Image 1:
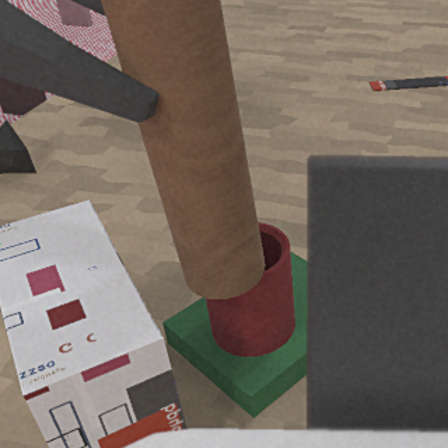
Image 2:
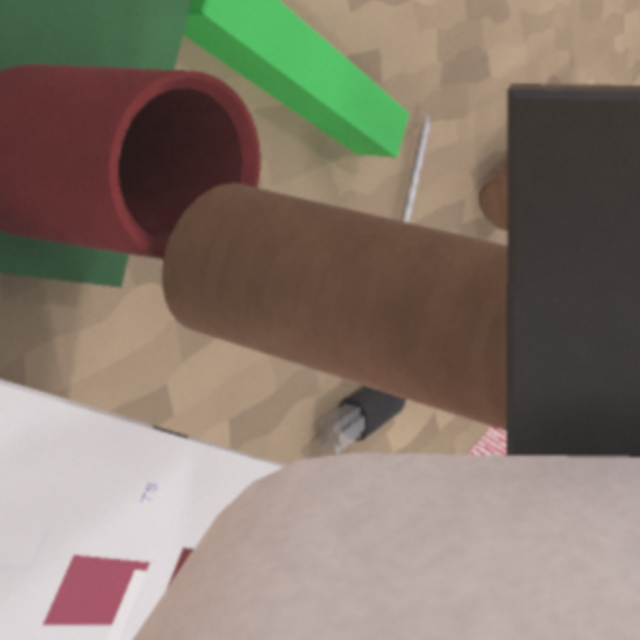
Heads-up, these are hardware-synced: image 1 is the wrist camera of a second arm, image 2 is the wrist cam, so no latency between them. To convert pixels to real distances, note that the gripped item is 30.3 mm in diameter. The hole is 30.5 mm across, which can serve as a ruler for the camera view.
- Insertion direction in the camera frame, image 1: [0.01, 0.80, 0.60]
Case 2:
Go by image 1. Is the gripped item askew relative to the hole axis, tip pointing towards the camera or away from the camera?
Away
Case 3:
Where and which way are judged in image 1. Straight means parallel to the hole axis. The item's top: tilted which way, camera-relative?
Toward the camera.
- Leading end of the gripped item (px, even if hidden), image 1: (225, 272)
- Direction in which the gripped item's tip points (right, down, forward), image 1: [0.04, 0.74, 0.67]
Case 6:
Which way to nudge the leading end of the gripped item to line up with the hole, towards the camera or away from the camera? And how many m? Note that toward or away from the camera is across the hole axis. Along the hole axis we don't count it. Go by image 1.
0.016 m away
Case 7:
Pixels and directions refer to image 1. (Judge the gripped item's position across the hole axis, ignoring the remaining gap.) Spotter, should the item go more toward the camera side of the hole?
No
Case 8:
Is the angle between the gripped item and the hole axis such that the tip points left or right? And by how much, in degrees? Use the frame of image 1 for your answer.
3.0° right
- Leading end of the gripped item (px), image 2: (216, 255)
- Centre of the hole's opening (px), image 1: (244, 248)
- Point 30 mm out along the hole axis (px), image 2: (318, 179)
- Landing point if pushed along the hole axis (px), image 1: (226, 277)
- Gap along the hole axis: 0.002 m
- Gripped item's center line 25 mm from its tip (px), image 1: (214, 222)
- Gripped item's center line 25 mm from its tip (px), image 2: (317, 283)
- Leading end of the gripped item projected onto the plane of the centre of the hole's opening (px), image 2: (207, 254)
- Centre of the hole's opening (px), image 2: (193, 166)
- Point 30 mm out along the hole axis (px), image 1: (236, 185)
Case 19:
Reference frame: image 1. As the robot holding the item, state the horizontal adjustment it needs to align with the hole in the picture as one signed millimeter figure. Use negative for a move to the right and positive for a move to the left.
-8 mm
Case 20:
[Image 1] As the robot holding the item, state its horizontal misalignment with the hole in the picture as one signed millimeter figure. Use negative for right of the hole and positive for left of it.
+8 mm
